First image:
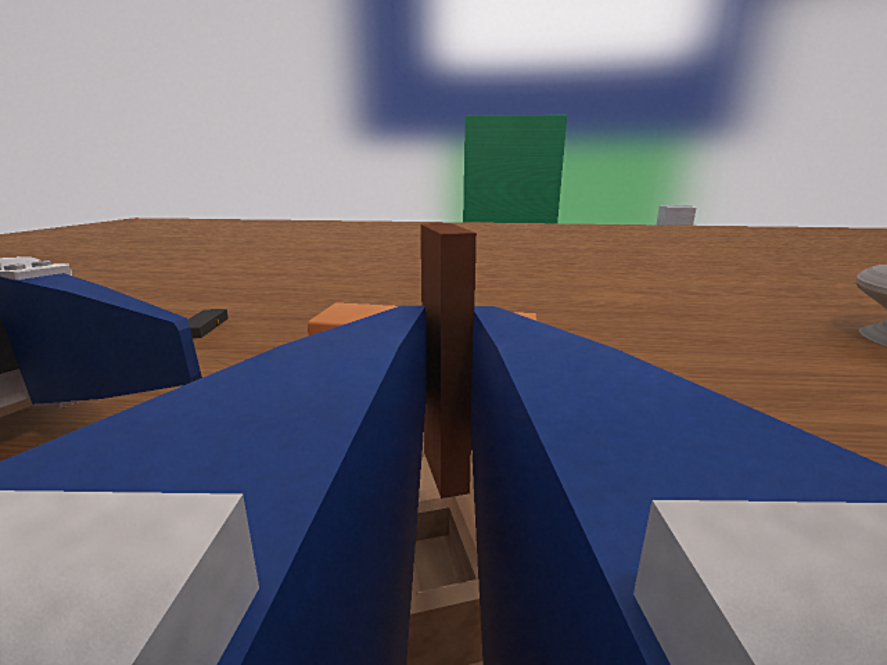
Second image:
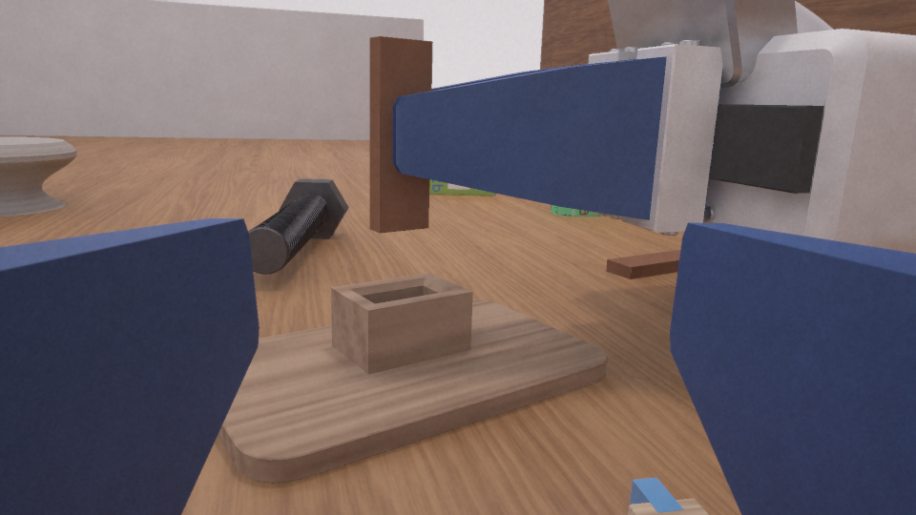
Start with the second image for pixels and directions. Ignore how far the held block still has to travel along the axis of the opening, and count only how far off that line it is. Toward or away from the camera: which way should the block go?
Toward the camera
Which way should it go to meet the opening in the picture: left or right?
Right
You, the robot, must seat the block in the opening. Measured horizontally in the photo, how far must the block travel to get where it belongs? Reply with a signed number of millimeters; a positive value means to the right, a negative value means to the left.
+1 mm
